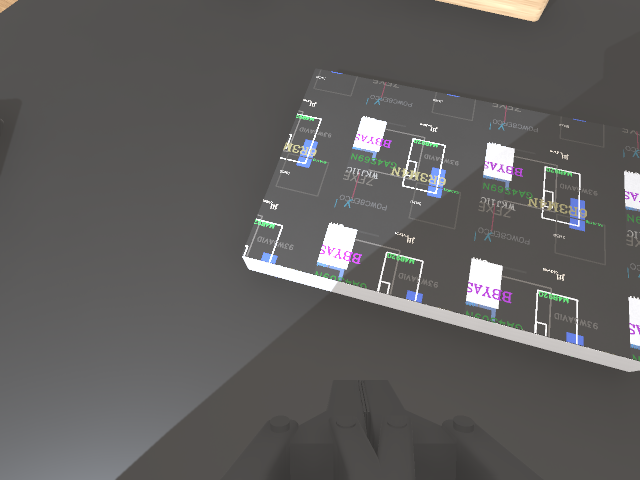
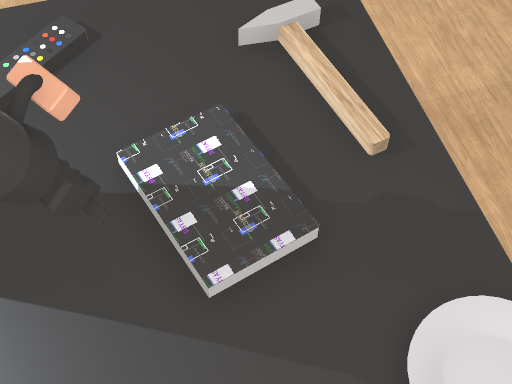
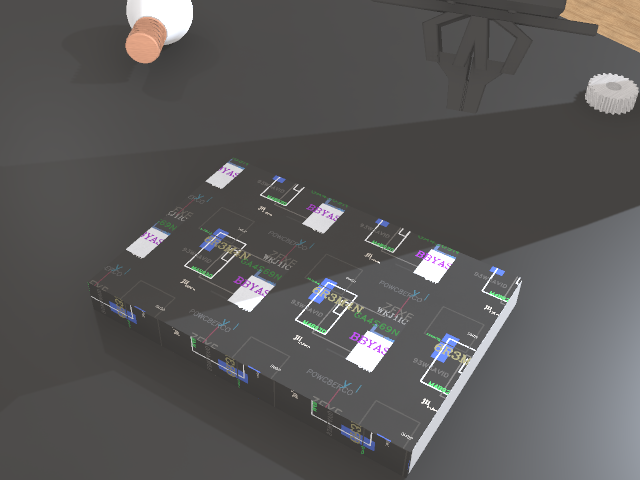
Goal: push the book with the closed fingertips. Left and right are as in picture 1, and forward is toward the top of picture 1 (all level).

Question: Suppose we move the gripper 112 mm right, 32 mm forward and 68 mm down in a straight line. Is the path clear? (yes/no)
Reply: no
